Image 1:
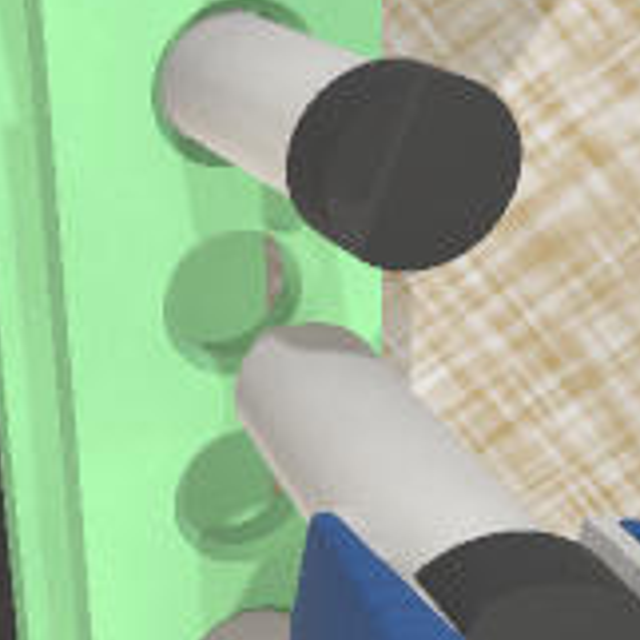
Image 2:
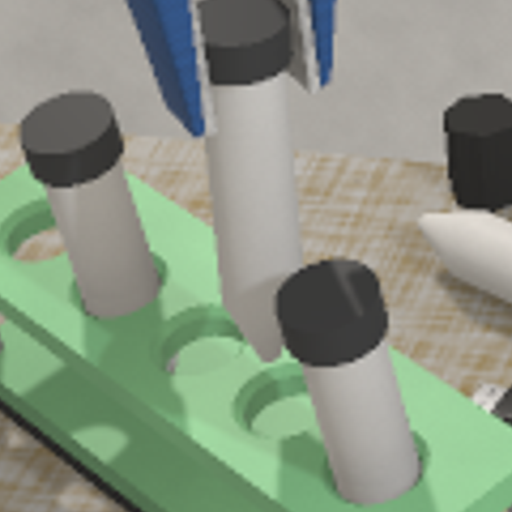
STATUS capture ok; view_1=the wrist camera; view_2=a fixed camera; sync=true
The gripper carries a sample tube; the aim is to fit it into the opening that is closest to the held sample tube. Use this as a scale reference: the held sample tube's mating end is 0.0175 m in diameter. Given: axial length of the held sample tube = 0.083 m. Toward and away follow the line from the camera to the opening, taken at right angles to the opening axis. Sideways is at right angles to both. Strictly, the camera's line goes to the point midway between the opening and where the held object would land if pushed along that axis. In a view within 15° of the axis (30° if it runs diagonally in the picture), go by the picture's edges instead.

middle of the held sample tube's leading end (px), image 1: (271,344)
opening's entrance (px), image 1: (243,298)
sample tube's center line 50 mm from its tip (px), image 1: (408,515)
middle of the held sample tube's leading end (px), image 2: (269,355)
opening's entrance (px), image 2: (284,400)
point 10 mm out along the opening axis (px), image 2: (274,365)
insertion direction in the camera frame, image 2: [0.20, 0.82, 0.54]
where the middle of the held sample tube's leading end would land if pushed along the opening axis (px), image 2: (280,392)
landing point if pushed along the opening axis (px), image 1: (237,316)
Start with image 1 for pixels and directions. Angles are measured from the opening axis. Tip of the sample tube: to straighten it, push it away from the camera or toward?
Toward
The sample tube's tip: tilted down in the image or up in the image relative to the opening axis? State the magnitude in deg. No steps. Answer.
up, 5 degrees
